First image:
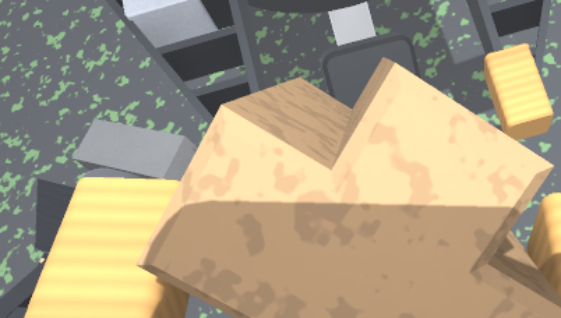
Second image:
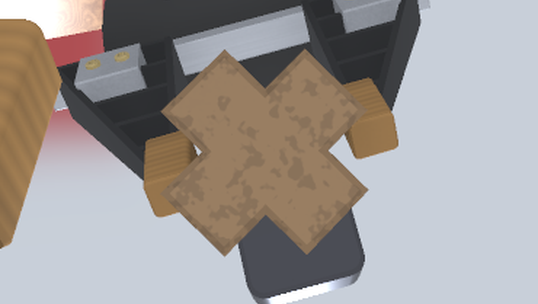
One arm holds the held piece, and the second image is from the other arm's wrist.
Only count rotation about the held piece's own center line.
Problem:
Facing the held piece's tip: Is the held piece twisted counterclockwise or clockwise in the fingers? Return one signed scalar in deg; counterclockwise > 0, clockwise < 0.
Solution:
+29.5
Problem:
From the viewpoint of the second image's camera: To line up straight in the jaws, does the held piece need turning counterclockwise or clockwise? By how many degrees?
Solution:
Clockwise, 29.5°
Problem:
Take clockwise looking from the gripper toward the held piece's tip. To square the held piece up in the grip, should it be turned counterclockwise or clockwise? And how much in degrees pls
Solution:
Counterclockwise, 29.5°
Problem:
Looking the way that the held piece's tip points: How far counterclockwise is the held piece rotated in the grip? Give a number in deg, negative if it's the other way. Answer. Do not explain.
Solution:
-29.5
